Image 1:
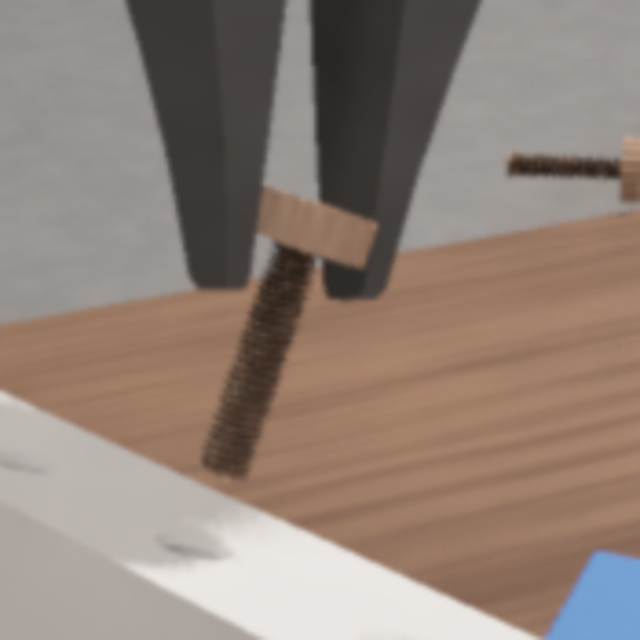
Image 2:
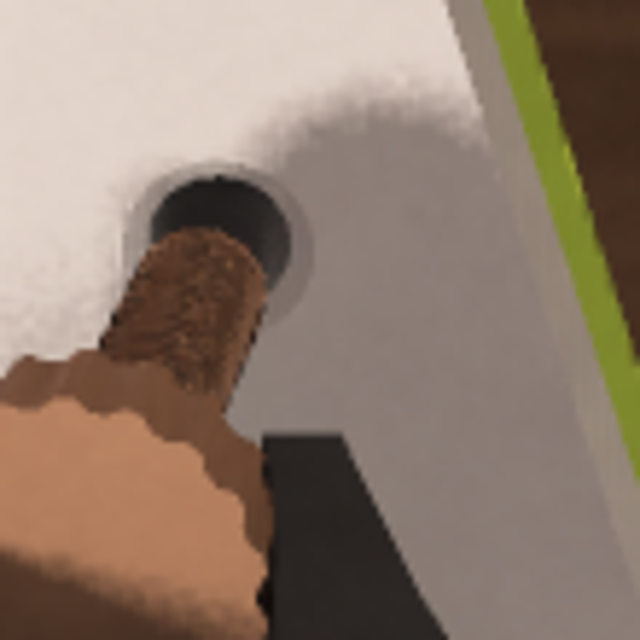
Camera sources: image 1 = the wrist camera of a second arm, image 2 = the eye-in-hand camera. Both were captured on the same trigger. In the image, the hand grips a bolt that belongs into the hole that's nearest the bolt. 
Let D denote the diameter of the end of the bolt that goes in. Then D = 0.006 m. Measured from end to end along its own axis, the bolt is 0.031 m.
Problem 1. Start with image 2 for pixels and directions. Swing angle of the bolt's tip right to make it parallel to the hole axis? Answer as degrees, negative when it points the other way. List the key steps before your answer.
Tip at [201, 289]
30 mm back along its center line: [71, 578]
If it were straight, that would be at [169, 585]
The difference has a component of 97.7 px left
At about 28.03 px/mm, that's 97.7 / 28.03 = 3.5 mm
Its rear end leans asin(3.5 / 30) = 7° that way, so its tip points right
Final answer: -7
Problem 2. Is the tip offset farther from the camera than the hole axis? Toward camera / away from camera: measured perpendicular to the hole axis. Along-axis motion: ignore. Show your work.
Image 2: tip at [201, 289], hole at [218, 251]
Image 1: tip at [221, 473], hole at [194, 546]
Let g be the gap along the axis, d the offset away from image 2's camera, and s the offset to the right in image 2
s ≈ -0.6 mm
In image 2 it looks 1.7 mm out along the axis: 0.34 g + 0.94 d = 1.7
In image 1 it looks 8.2 mm out along the axis: 0.96 g + 0.25 d - 0.12 s = 8.2
Solving: g = 8.8 mm, d = -1.4 mm
Final answer: no
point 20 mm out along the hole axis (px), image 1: [233, 370]
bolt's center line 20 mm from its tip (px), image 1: [280, 297]
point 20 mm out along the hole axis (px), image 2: [201, 419]
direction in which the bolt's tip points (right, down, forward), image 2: [0.20, -0.30, 0.93]
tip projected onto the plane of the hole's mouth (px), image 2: [209, 221]
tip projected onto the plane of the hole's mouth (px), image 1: [203, 551]
